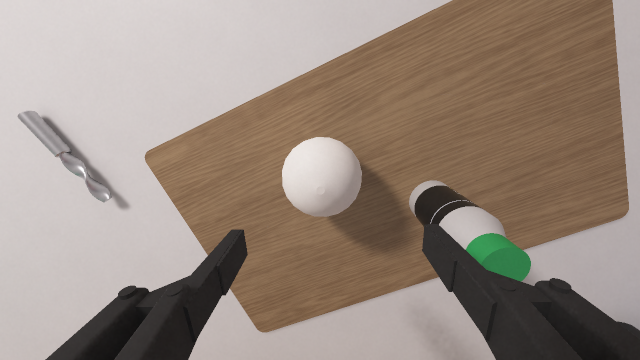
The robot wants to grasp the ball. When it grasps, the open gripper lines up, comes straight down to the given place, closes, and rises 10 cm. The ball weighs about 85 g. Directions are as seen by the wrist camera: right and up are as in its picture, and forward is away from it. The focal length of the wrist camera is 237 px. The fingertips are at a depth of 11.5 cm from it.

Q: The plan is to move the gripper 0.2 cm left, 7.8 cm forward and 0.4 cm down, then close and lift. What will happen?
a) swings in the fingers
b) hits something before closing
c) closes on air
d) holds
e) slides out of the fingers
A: e

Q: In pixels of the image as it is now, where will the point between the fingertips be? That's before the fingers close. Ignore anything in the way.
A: [325, 221]

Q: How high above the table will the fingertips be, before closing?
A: 4.3 cm
